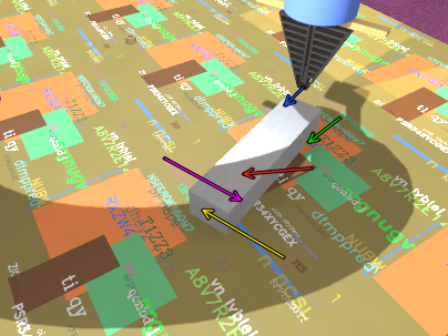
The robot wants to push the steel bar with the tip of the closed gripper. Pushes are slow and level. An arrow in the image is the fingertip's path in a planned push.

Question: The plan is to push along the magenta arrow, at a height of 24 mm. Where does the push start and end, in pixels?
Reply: From [164, 158] to [240, 199]

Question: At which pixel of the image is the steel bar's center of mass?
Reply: [260, 157]

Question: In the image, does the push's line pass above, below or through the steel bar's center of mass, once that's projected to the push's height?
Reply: Below it

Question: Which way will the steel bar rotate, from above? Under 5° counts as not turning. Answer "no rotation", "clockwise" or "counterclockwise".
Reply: counterclockwise
